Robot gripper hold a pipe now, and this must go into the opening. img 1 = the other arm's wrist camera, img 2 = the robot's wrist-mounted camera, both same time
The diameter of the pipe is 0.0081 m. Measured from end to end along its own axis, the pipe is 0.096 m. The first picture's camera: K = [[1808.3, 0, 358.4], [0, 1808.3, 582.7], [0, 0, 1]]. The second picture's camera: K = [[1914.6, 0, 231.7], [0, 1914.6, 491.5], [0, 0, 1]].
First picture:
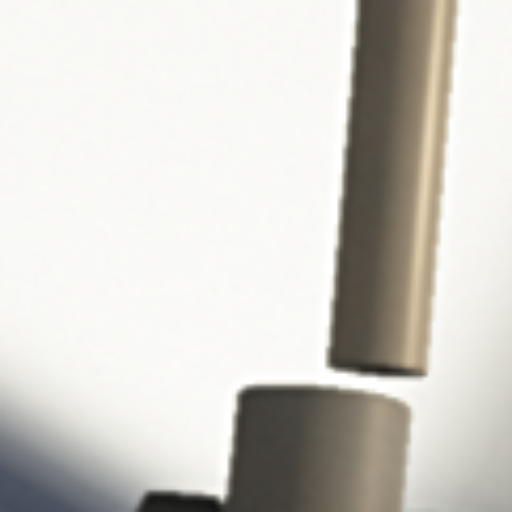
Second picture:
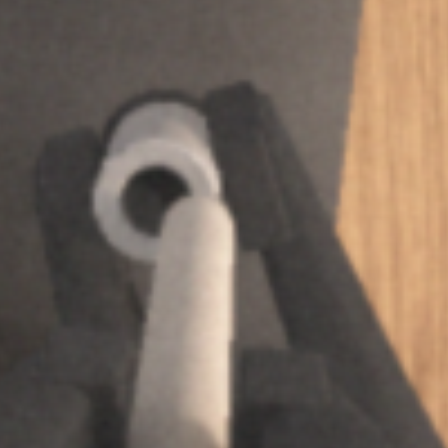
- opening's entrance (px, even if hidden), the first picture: (324, 398)
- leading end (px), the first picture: (376, 370)
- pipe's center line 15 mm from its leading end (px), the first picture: (392, 181)
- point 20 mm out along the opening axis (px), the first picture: (348, 155)
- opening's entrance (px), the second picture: (155, 202)
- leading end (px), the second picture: (197, 230)
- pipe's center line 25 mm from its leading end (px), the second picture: (191, 292)
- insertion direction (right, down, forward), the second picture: [0.00, -0.34, 0.94]
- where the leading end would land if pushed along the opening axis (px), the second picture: (197, 227)
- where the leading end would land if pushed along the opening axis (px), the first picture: (374, 395)

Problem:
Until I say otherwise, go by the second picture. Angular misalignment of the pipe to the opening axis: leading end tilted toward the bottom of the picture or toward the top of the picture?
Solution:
up

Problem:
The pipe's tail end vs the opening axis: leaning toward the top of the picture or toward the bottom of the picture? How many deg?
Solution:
down, 2°

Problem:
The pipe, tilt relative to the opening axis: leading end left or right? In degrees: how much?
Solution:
0°

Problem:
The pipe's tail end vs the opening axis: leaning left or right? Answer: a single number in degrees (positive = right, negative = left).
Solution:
0

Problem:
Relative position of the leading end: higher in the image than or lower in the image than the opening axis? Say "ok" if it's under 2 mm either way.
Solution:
lower

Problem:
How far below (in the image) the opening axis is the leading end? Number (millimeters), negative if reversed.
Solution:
3

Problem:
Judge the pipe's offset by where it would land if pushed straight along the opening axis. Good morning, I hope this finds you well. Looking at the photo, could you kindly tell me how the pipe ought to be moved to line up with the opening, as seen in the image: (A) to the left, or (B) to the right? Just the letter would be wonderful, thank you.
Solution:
A

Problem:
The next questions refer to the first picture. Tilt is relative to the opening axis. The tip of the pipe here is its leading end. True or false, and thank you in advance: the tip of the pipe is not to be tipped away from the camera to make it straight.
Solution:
True

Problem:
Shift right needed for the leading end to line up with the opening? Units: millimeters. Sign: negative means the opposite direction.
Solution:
-4

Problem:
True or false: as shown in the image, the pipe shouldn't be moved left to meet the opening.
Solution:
False
